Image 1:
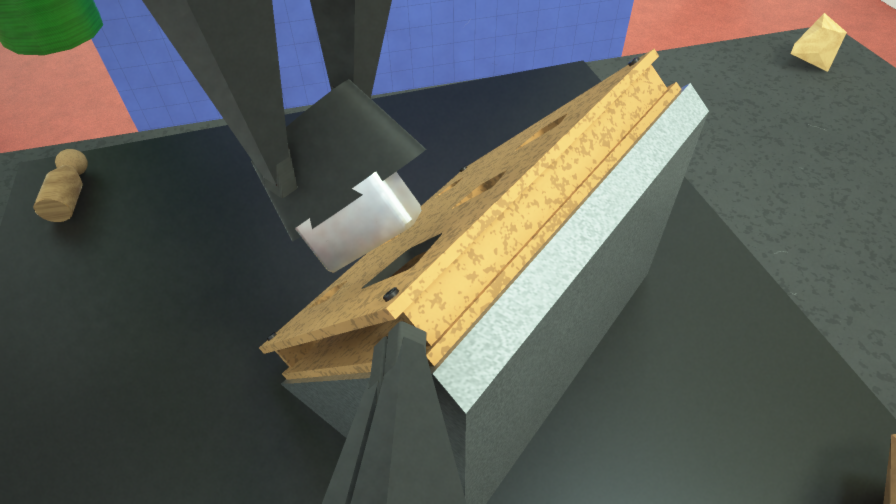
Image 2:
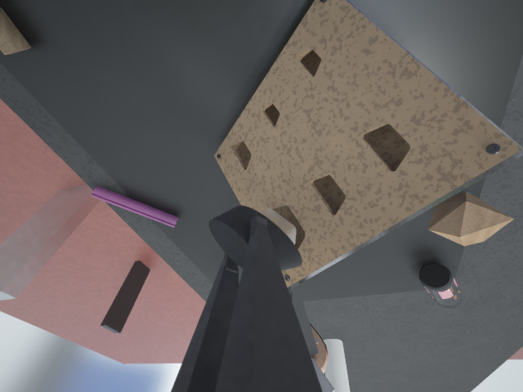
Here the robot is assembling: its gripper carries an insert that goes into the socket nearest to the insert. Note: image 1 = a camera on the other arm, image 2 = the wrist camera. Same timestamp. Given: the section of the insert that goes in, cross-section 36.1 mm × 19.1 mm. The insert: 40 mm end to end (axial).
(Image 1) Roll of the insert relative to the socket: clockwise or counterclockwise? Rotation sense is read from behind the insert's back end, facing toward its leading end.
counterclockwise

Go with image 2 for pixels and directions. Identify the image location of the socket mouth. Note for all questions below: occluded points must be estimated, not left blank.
(287, 226)

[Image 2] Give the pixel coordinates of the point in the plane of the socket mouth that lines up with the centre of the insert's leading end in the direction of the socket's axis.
(286, 226)

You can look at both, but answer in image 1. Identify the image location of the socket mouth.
(404, 260)

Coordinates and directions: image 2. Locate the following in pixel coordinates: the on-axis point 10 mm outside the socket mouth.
(278, 229)

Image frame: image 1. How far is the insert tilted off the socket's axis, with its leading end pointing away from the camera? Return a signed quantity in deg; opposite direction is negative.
2

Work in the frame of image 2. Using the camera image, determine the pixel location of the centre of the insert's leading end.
(278, 228)

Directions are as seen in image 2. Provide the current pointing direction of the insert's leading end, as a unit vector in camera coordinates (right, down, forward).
[0.63, -0.11, 0.77]

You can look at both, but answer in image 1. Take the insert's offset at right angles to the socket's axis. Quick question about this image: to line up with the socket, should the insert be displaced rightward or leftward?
It should be displaced rightward.

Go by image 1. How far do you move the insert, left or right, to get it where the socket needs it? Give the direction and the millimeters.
0.8 mm right

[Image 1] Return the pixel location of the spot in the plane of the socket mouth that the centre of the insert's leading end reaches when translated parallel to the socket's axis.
(402, 261)

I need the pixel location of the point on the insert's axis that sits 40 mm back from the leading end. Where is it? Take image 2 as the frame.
(233, 245)

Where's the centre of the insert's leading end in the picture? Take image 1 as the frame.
(383, 237)

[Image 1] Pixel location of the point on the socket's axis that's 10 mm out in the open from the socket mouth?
(383, 233)

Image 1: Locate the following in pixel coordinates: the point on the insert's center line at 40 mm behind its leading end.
(298, 124)

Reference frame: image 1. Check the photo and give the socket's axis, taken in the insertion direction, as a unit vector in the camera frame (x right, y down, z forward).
[0.61, 0.78, 0.16]

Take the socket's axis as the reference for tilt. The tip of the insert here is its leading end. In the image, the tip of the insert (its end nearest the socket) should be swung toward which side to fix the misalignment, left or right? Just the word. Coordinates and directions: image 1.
right

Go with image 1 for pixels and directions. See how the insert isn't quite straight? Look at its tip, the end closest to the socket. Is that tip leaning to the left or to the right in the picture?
Left

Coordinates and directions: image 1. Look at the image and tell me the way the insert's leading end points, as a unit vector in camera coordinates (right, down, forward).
[0.58, 0.79, 0.19]

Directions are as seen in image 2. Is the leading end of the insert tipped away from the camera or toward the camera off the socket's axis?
away
